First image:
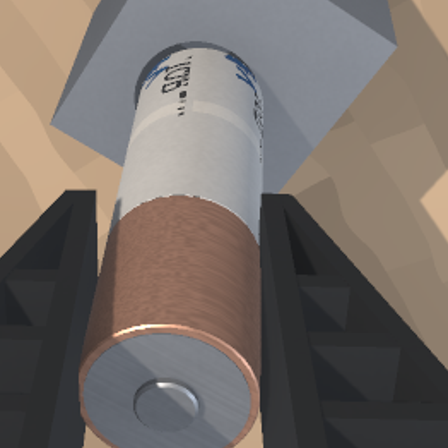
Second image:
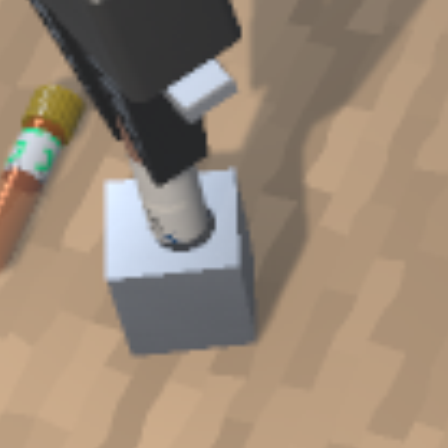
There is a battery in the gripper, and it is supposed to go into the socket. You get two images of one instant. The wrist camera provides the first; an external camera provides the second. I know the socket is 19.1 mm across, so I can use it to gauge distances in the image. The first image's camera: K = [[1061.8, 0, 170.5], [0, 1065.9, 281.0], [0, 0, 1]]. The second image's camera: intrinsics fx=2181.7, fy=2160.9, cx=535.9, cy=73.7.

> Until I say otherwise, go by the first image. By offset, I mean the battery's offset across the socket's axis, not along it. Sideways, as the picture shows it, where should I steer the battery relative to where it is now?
Further left

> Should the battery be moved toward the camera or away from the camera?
away from the camera

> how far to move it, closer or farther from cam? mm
farther, 1 mm

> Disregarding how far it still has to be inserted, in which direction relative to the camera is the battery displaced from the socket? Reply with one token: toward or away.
toward
